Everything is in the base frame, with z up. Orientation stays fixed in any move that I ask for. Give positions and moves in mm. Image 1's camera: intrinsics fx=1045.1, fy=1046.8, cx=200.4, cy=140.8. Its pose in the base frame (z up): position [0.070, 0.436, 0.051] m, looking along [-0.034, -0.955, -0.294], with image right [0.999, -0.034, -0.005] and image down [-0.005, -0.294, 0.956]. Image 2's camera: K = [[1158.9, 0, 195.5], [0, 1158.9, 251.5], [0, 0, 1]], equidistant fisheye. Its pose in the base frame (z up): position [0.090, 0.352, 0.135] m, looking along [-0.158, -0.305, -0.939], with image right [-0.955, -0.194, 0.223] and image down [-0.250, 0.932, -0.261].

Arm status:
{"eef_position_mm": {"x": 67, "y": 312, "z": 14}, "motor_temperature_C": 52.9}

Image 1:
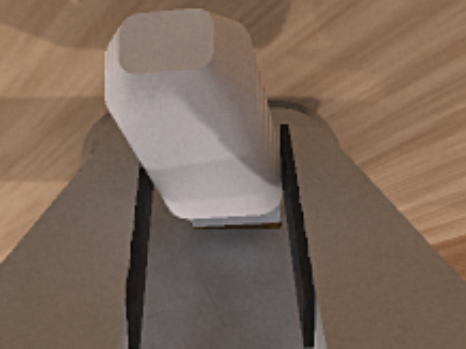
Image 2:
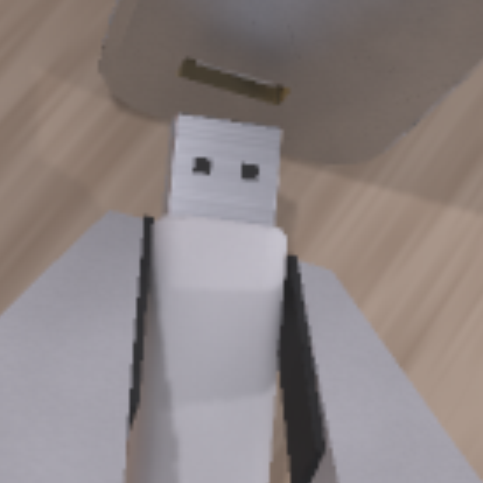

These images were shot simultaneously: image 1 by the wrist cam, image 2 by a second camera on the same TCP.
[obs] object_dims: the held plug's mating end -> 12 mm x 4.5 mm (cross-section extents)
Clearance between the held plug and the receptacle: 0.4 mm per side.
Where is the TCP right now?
{"x": 67, "y": 312, "z": 14}
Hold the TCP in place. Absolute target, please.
{"x": 67, "y": 312, "z": 14}
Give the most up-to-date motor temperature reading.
52.9 C
